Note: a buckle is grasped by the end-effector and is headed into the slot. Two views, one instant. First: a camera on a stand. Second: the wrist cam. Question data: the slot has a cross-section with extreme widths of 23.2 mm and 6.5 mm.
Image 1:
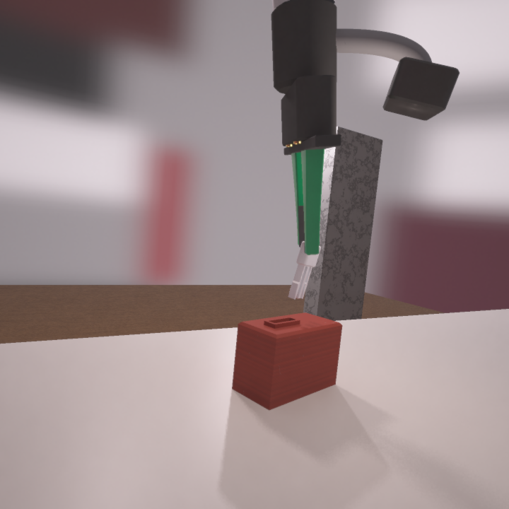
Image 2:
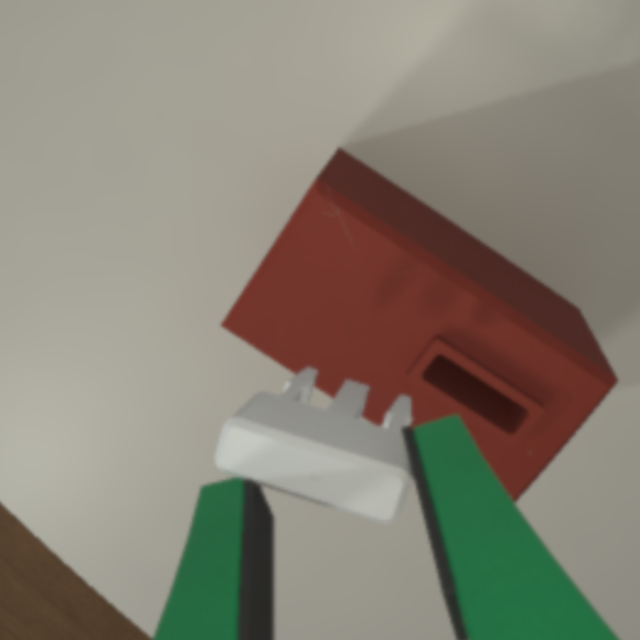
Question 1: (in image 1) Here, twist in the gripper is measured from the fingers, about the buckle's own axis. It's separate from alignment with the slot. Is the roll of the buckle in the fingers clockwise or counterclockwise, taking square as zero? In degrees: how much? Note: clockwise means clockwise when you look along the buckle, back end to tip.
32° clockwise
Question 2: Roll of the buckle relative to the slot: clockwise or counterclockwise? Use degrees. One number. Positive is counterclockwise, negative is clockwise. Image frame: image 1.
20
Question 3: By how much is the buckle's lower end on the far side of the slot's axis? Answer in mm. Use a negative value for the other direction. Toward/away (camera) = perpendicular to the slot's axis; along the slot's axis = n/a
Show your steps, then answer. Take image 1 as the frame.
Image 1: tip at [295, 297], slot at [282, 320]
Image 2: tip at [354, 396], slot at [476, 395]
Let g be the gap along the axis, d the offset away from image 1's camera, and s the offset to the right in image 1
s ≈ 7.7 mm
In image 1 it looks 17.9 mm out along the axis: 0.97 g + 0.24 d = 17.9
In image 2 it looks -21.7 mm across the axis (right is positive): -1.0 d + 0.08 s = -21.7
Solving: g = 12.9 mm, d = 22.3 mm
So: 22.3
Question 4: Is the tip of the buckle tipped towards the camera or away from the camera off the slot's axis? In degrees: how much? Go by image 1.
2° towards
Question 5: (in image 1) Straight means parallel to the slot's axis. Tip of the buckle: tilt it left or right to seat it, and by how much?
Right by 11°
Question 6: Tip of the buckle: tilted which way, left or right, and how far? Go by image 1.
11° to the left
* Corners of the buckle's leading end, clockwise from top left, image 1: [287, 296], [296, 296], [303, 298], [294, 299]
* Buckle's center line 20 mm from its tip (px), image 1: [303, 272]
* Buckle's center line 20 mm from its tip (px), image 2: [337, 426]
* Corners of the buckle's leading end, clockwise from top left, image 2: [306, 366], [411, 397], [403, 425], [298, 393]
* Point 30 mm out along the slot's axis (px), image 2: [486, 471]
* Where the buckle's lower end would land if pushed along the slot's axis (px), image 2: [360, 368]
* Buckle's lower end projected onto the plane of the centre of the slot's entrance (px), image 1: [293, 314]
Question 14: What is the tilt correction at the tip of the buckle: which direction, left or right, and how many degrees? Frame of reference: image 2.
Left, 3°
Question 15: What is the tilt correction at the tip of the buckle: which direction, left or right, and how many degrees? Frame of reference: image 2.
Left, 3°
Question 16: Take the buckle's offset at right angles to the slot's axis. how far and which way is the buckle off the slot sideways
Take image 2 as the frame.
23.0 mm left
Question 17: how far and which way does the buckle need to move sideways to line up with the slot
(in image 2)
23.0 mm right
